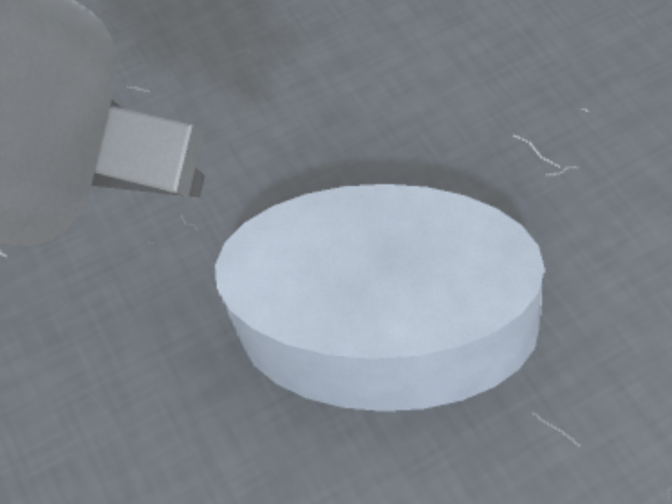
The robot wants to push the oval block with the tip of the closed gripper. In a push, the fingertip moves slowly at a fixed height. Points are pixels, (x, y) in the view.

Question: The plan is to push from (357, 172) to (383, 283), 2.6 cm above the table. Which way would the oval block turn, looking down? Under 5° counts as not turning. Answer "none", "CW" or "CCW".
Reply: none
